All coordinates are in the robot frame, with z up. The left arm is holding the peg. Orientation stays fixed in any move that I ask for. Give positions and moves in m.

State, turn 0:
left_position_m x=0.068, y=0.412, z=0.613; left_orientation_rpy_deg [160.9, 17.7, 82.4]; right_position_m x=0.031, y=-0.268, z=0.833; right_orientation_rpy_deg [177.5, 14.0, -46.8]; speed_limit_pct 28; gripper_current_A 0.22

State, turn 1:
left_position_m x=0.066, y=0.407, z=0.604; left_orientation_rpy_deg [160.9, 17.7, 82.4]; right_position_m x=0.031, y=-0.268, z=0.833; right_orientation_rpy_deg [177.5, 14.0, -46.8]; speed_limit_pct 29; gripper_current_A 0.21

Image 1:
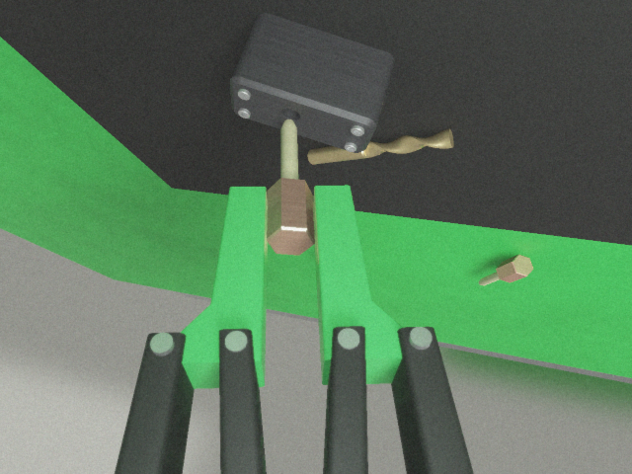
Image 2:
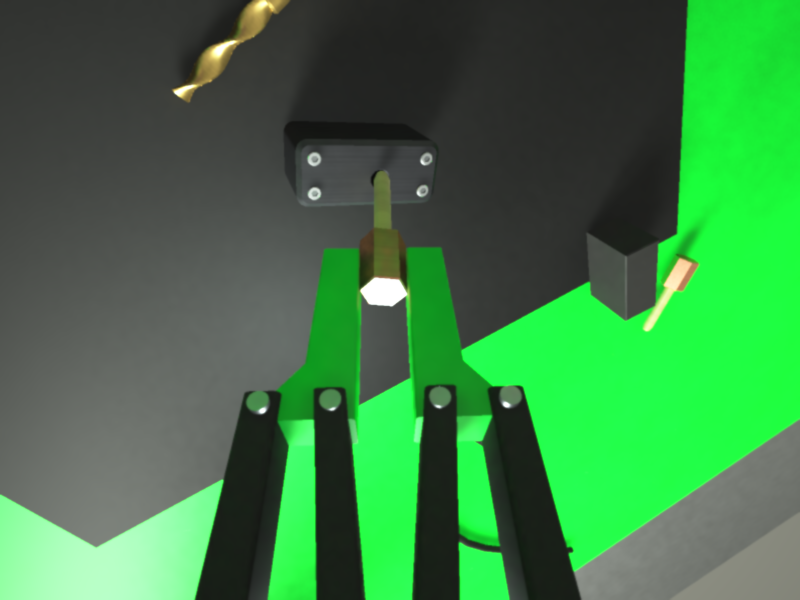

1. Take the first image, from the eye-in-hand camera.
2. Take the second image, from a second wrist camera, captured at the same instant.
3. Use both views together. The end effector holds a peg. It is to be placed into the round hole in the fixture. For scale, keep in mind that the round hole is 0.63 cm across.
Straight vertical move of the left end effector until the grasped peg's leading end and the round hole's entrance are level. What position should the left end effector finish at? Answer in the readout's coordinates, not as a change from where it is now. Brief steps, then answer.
Now at x=0.066, y=0.407, z=0.604
Move by x=0.000, y=0.000, z=-0.002
x: 0.066 + 0.000 = 0.066
y: 0.407 + 0.000 = 0.407
z: 0.604 - 0.002 = 0.602
So: x=0.066, y=0.407, z=0.602
